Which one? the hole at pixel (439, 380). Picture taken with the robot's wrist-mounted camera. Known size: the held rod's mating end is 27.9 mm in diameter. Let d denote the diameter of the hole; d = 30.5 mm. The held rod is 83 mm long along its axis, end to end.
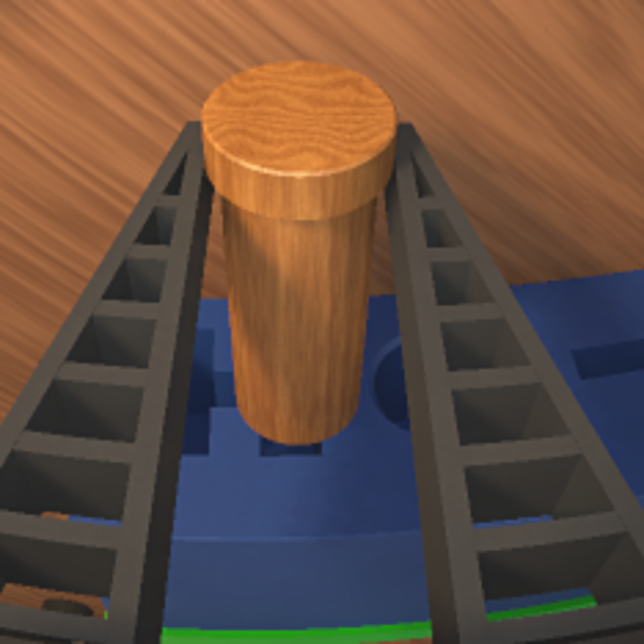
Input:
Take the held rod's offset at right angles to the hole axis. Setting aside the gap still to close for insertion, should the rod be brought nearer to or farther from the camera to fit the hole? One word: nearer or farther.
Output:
farther
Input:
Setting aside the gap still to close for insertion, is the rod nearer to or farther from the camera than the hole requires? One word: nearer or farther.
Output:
nearer
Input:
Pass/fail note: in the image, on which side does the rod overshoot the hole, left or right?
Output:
Left
